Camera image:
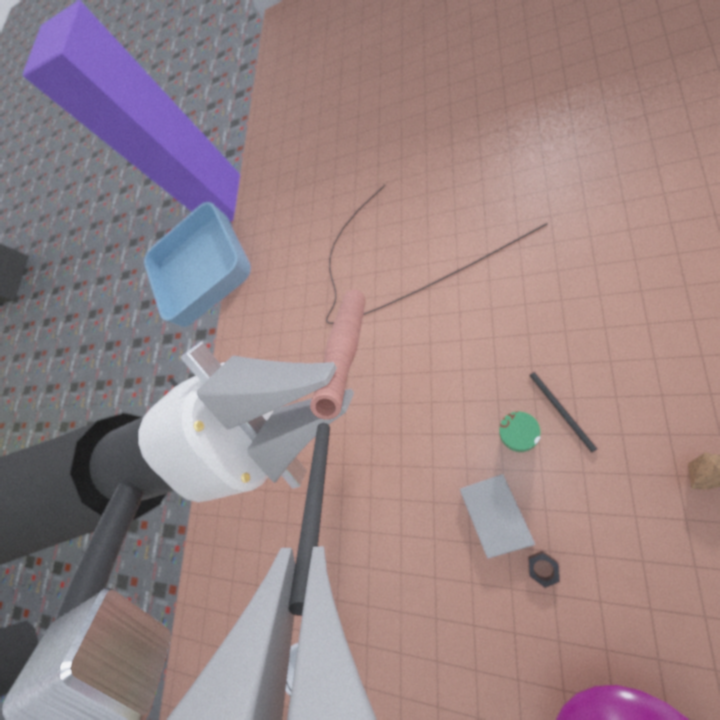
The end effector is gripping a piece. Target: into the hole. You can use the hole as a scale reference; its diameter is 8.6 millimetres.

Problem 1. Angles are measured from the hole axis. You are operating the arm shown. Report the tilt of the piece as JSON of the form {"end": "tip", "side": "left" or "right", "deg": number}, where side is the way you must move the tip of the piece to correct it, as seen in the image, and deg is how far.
{"end": "tip", "side": "right", "deg": 4}
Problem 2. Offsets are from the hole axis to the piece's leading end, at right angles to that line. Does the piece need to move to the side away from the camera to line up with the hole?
No
